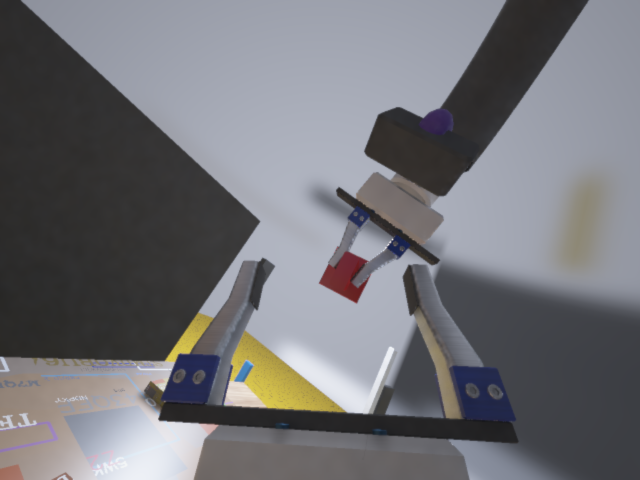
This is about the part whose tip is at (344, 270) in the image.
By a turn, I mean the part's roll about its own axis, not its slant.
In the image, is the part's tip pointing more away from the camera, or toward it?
Toward

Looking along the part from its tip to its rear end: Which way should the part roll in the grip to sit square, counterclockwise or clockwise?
Clockwise

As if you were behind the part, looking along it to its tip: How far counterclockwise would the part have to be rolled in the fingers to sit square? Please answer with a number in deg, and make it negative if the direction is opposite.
13

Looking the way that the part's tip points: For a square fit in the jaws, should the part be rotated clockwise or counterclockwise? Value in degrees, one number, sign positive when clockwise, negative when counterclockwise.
-13

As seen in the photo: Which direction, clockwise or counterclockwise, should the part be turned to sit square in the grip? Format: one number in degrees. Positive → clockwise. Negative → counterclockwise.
13
